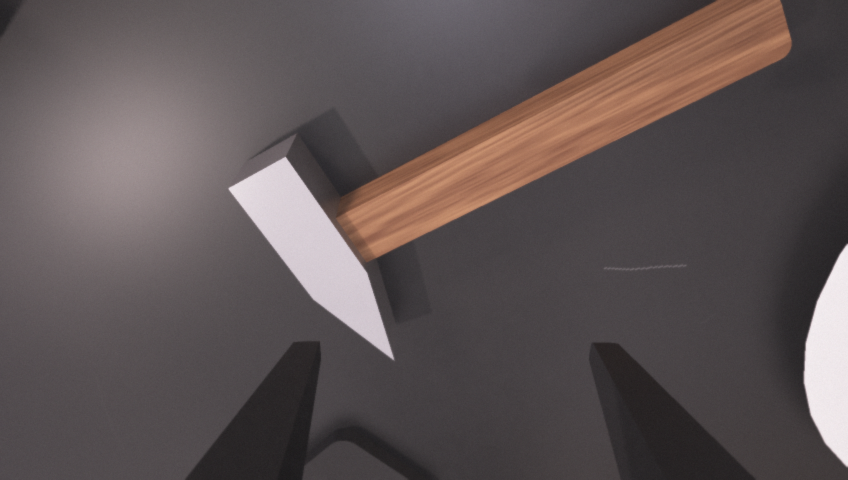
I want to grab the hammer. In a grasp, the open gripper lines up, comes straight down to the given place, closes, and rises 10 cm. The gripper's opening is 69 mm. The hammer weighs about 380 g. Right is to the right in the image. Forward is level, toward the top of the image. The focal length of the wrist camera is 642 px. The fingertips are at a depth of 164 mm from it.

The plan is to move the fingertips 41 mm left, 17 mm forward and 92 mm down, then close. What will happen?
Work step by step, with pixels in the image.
Open fingertips: [240, 156] and [427, 157]
Their height above the table: 7 mm
Way in: a finger hits the hammer at [439, 164].
Answer: A finger hits the hammer on the way in.
